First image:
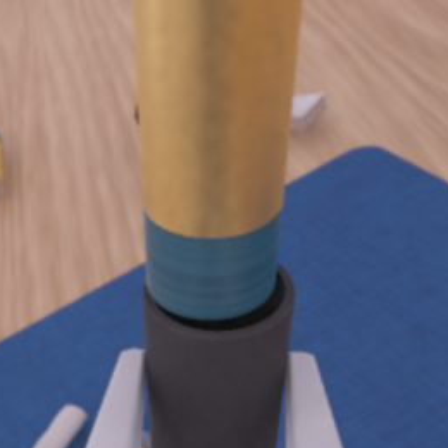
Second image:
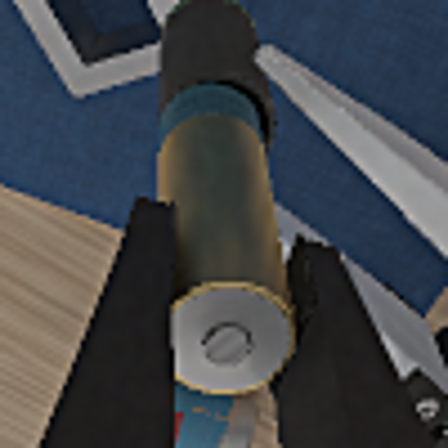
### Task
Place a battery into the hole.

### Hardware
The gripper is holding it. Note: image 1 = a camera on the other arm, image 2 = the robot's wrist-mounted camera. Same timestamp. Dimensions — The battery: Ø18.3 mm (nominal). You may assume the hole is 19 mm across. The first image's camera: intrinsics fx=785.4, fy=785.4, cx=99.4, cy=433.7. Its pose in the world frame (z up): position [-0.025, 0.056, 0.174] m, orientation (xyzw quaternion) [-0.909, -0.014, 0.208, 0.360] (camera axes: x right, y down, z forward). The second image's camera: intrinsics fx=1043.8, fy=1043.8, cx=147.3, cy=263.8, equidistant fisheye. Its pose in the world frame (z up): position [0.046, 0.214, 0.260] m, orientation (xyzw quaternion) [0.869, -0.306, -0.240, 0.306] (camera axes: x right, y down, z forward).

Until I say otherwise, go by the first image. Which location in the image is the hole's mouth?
(218, 288)
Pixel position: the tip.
(210, 280)
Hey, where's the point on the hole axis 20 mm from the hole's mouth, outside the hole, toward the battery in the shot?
(222, 158)
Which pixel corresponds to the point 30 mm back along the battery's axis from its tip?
(215, 70)
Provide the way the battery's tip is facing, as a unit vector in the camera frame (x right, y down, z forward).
[0.08, 0.67, 0.74]
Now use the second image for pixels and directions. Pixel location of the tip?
(209, 128)
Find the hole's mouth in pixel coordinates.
(218, 127)
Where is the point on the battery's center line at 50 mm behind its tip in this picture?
(222, 278)
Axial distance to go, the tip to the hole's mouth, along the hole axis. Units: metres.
0.0005 m
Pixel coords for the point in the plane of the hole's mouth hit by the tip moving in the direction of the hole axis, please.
(209, 127)
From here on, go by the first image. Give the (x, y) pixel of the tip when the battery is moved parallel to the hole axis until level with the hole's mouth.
(210, 283)
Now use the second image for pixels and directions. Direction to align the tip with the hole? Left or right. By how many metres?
right, 0.0015 m
